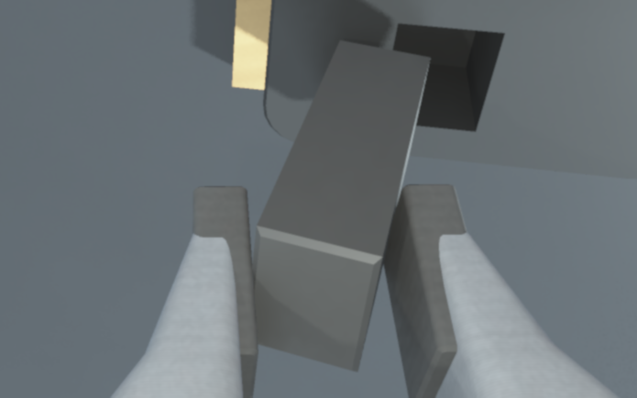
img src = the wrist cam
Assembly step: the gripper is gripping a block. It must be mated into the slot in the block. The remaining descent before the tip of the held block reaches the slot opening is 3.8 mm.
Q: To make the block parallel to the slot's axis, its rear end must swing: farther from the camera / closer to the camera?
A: farther

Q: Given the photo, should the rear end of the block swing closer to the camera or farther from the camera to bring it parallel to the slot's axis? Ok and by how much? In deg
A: 10.7° farther

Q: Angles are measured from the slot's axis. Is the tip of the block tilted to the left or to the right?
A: The tip is tilted to the right.

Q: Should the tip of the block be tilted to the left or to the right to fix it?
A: The tip should be tilted to the left.

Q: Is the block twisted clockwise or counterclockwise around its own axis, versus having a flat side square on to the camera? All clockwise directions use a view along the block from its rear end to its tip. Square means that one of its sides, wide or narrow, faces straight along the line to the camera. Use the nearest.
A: counterclockwise
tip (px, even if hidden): [376, 96]
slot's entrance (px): [438, 79]
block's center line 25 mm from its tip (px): [349, 178]
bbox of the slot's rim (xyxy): [378, 23, 505, 131]
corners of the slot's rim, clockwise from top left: [397, 23], [505, 33], [475, 131], [378, 122]
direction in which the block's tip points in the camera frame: [0.31, -0.50, 0.81]
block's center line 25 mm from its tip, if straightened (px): [378, 203]
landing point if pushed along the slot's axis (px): [375, 82]
